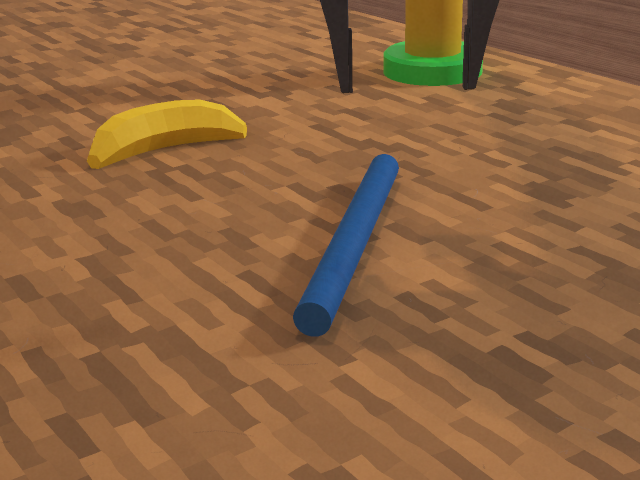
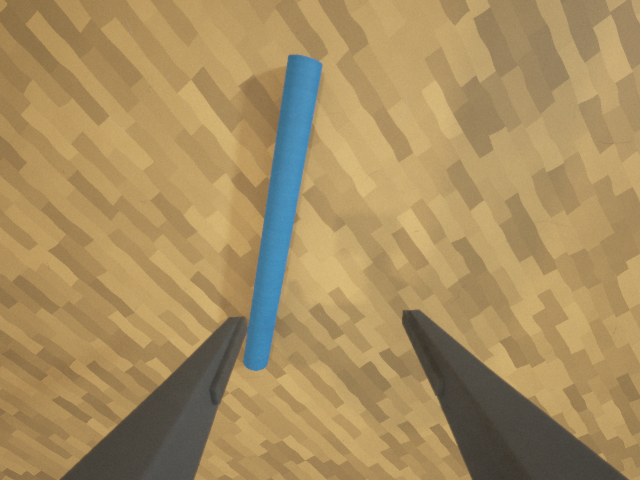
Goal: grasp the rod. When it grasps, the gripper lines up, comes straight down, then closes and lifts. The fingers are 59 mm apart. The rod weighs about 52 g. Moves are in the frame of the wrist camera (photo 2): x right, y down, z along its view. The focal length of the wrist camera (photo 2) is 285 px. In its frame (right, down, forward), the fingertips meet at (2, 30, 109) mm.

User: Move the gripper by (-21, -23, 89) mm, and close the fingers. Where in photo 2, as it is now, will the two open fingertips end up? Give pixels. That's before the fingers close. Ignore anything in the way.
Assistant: (250, 251) and (334, 248)

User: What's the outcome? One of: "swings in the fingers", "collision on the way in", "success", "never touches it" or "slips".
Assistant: success
